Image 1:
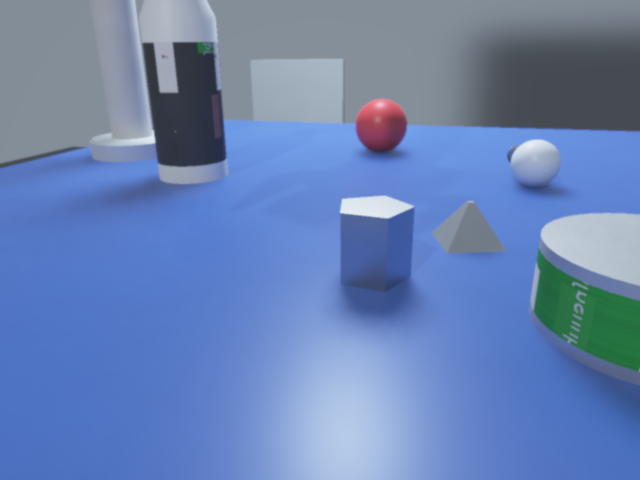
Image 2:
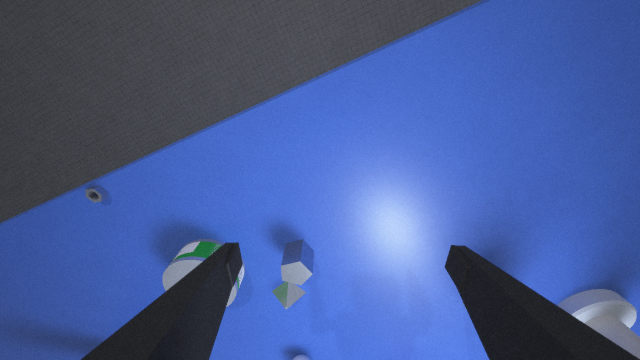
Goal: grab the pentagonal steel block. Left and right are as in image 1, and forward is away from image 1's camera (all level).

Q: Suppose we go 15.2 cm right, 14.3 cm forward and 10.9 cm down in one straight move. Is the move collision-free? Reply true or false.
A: true
